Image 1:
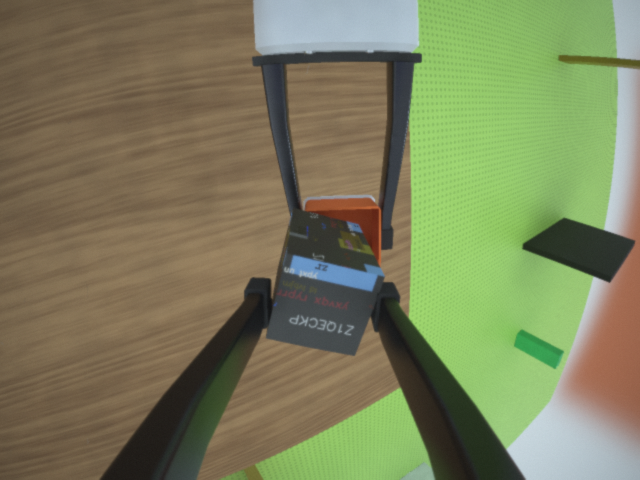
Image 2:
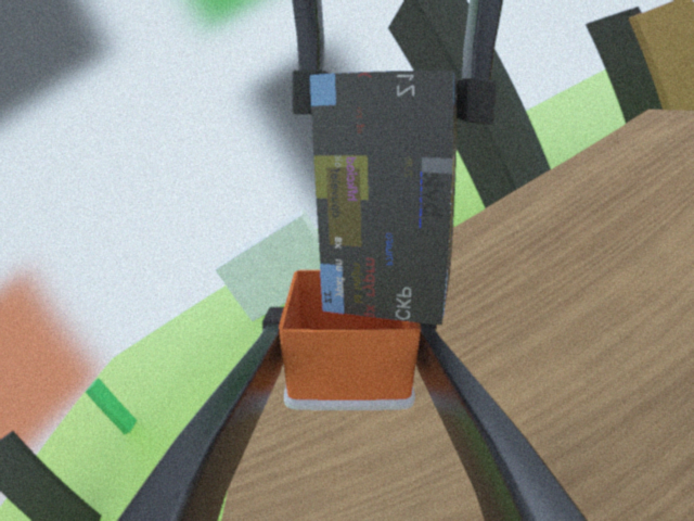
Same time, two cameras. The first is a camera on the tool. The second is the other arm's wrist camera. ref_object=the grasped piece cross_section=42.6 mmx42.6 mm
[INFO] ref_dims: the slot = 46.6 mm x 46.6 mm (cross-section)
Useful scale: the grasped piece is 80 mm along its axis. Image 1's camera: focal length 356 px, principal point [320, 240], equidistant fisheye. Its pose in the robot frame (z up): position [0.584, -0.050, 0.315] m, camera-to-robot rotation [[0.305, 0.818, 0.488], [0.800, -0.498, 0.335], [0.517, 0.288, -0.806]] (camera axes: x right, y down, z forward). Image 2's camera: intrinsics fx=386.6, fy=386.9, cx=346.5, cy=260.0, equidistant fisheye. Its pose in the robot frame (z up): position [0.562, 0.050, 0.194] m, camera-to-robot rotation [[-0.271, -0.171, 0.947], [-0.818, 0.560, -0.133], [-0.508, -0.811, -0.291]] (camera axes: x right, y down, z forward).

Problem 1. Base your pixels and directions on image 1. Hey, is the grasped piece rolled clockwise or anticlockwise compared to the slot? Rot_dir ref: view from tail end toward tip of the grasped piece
clockwise
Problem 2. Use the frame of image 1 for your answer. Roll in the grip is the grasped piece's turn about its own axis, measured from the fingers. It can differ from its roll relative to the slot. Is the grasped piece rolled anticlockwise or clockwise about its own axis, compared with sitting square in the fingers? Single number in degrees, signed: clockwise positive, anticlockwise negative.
13
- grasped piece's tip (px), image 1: [317, 247]
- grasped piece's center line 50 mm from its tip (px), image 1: [320, 280]
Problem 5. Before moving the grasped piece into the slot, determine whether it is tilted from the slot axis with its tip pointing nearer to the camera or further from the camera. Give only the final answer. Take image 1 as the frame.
nearer
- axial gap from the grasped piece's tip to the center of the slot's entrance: 2.2 mm
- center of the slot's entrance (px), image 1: [343, 244]
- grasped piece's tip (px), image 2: [392, 291]
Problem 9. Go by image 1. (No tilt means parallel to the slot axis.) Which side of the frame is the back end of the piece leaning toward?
Right
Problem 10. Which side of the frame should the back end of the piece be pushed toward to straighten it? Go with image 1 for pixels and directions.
Left
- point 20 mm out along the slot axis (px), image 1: [345, 255]
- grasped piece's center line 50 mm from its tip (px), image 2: [393, 162]
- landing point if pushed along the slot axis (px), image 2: [392, 296]
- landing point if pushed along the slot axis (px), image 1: [317, 246]
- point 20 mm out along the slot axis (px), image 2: [349, 249]
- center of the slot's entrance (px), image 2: [349, 296]
